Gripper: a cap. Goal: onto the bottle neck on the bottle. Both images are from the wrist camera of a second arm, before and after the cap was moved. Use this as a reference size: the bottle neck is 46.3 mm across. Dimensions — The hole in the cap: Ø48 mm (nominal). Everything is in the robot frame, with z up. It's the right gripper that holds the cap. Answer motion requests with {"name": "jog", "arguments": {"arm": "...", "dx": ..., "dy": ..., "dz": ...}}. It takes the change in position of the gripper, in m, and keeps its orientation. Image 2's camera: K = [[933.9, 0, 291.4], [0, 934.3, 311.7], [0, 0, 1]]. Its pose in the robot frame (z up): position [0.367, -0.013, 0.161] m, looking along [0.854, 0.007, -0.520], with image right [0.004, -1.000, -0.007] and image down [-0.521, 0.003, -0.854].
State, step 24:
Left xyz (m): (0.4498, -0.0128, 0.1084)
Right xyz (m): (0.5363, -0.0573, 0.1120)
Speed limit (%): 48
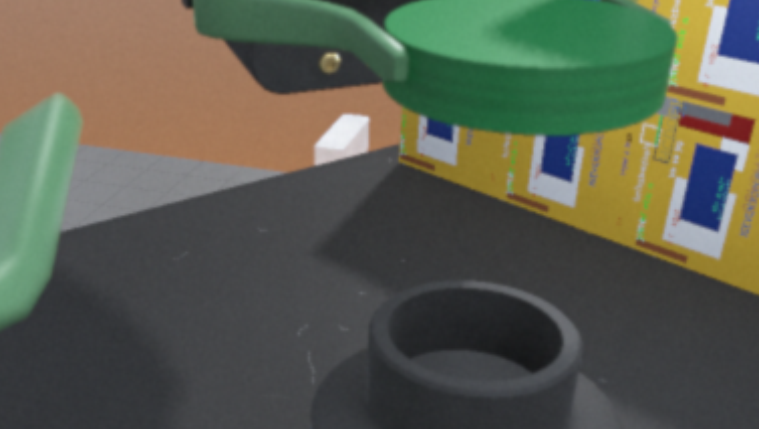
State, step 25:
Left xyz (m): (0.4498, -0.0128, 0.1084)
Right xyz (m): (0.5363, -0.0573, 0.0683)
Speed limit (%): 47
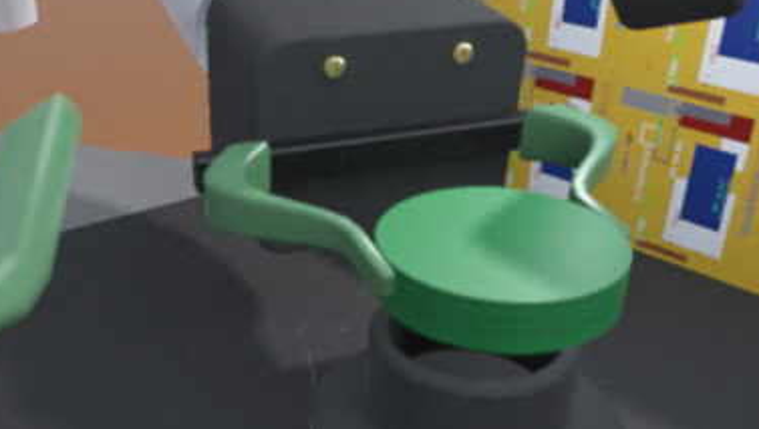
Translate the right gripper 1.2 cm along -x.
{"name": "jog", "arguments": {"arm": "right", "dx": -0.0120, "dy": 0.0000, "dz": 0.0000}}

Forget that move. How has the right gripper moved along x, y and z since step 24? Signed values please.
(0.0000, 0.0000, -0.0437)

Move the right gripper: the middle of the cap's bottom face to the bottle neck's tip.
{"name": "jog", "arguments": {"arm": "right", "dx": -0.0017, "dy": 0.0038, "dz": -0.0100}}
